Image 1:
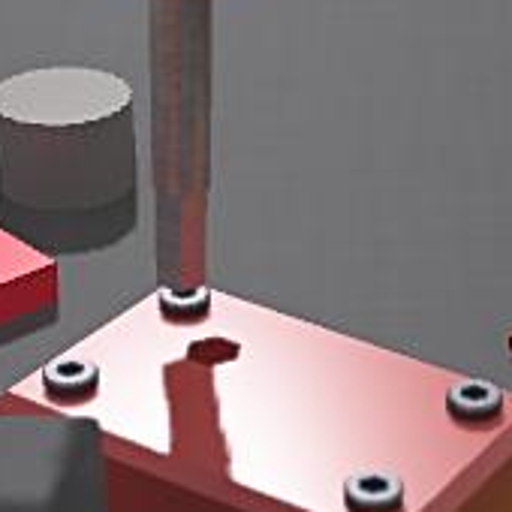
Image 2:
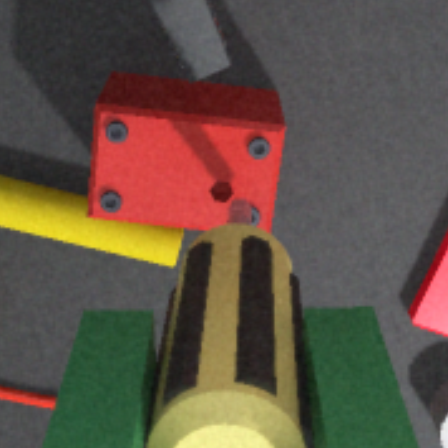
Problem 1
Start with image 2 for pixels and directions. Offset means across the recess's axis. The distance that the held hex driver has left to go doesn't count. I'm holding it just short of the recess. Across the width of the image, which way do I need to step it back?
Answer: To the left.
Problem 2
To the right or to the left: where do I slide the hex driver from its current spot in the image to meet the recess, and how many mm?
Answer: To the left, 4.1 mm
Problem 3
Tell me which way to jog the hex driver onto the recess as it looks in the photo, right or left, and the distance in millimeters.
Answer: Left, 4.1 millimeters
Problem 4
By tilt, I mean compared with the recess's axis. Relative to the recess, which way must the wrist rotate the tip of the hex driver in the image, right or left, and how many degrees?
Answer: Left, 2 degrees
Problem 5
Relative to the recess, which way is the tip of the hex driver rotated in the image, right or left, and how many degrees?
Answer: Right, 2 degrees
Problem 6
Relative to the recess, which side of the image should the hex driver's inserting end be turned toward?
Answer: Left
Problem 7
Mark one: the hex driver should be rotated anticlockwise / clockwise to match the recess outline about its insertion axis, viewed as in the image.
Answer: clockwise
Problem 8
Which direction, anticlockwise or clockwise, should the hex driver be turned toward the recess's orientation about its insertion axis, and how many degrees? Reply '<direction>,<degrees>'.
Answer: clockwise,7
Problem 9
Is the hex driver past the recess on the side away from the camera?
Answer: Yes
